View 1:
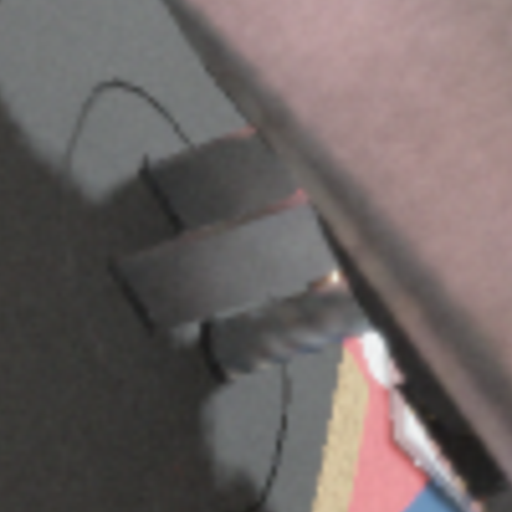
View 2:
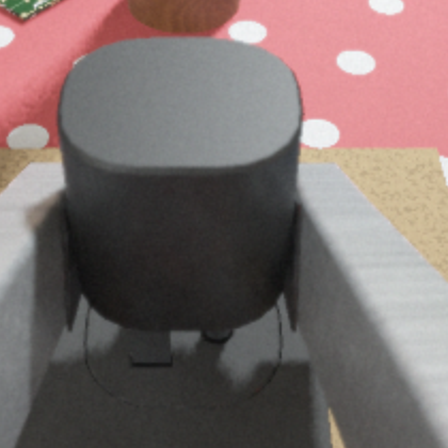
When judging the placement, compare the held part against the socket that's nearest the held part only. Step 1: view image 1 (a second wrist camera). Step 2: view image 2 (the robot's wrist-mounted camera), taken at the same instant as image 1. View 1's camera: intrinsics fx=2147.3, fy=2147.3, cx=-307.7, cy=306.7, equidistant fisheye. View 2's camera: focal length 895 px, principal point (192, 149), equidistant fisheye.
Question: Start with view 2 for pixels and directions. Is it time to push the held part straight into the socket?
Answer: Yes. It's lined up and straight, so slide it straight in.
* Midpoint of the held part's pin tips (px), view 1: (185, 295)
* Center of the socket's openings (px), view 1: (183, 296)
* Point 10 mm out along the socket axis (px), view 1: (295, 257)
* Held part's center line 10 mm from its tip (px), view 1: (297, 257)
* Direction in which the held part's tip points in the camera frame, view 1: [-0.75, 0.29, 0.60]
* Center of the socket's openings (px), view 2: (183, 329)
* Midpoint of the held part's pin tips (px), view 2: (183, 329)
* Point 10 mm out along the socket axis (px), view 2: (182, 294)
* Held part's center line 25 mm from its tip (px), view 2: (181, 233)
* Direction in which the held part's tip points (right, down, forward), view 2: [0.00, 0.73, 0.68]
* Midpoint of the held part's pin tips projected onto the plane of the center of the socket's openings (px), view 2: (183, 329)
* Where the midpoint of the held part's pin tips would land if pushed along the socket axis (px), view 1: (183, 296)

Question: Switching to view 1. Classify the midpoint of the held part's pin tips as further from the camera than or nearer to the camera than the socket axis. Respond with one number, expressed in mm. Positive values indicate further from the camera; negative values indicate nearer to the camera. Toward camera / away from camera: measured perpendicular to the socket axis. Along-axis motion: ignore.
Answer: 0.0

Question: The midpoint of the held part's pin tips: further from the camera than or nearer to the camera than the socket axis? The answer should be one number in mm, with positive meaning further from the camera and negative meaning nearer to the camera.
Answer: 0.0
